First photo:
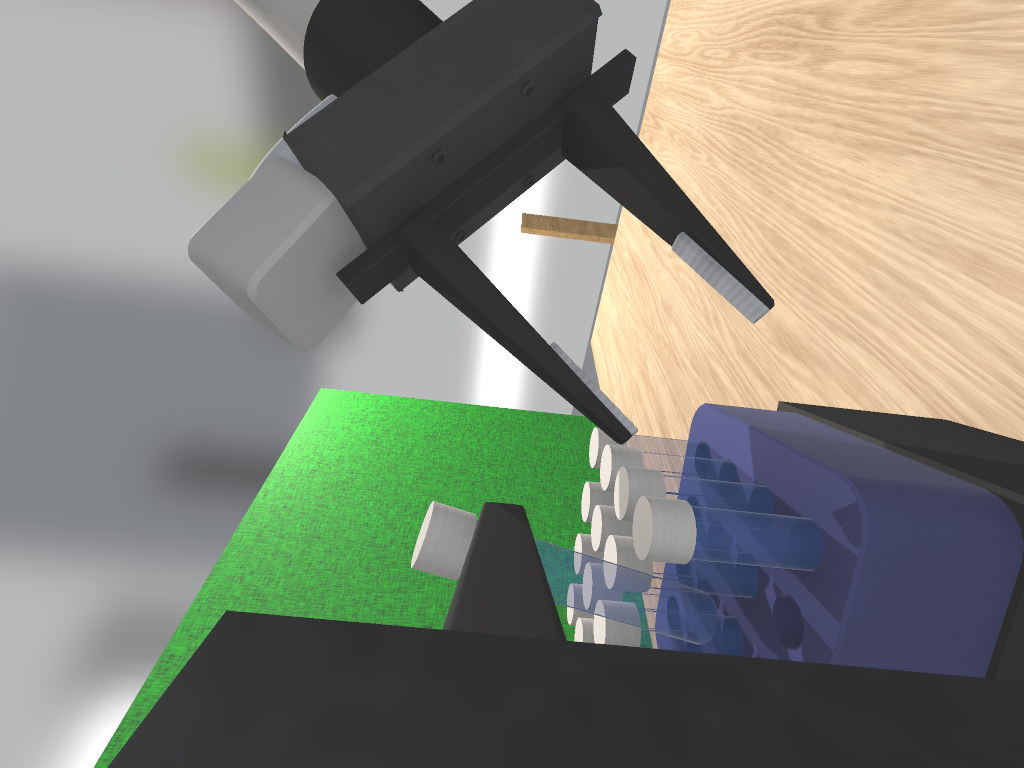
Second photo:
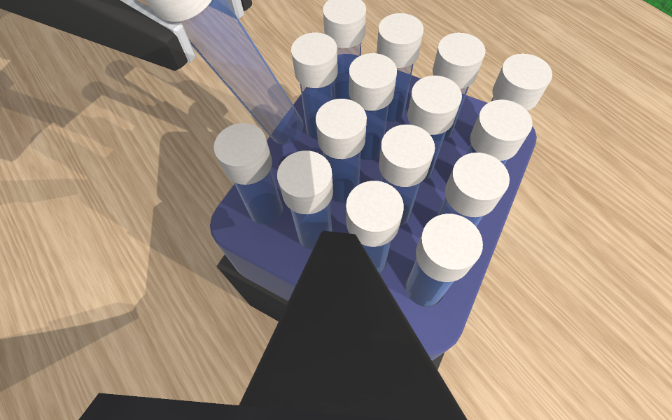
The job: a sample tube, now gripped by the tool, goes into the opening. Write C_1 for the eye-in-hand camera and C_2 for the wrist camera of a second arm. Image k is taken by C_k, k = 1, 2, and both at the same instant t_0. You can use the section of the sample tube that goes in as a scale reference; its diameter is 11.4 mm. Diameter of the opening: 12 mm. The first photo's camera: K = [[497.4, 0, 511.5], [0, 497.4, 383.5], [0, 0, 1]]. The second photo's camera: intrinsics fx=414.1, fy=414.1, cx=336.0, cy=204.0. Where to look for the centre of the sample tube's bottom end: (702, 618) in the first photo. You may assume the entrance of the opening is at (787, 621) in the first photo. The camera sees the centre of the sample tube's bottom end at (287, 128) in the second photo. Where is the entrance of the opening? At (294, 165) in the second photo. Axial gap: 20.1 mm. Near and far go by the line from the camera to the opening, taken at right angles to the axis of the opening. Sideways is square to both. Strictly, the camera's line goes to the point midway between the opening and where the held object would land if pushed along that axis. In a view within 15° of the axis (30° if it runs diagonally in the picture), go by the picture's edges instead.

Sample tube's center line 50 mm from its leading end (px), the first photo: (500, 557)
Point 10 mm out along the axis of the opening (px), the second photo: (291, 149)
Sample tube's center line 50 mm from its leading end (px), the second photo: (206, 19)
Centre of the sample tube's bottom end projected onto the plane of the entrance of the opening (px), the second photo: (294, 163)
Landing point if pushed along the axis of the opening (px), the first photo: (788, 626)
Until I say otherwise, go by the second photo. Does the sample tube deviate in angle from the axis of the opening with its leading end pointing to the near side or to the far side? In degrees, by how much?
Far side, 8.0 degrees
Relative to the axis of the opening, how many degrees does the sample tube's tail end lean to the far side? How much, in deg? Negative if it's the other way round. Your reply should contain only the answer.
-8.0
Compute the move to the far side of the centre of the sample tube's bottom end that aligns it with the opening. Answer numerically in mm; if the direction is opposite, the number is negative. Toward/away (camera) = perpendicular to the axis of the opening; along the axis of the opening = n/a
-0.9
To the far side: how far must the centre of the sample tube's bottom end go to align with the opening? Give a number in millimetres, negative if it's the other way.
-0.9
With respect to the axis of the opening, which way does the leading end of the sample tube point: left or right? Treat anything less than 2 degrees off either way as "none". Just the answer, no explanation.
Right
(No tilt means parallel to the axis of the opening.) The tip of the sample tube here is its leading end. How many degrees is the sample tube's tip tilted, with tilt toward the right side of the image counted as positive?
13.5°
